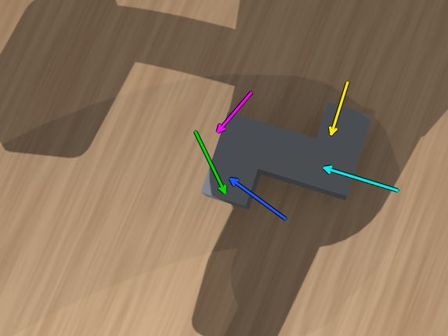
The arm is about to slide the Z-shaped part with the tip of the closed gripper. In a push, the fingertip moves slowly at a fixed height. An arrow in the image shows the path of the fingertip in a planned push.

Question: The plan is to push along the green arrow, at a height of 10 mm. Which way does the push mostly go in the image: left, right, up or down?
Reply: down

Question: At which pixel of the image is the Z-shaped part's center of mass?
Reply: [287, 156]

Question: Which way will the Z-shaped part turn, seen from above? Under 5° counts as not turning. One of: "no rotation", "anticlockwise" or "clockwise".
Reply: anticlockwise
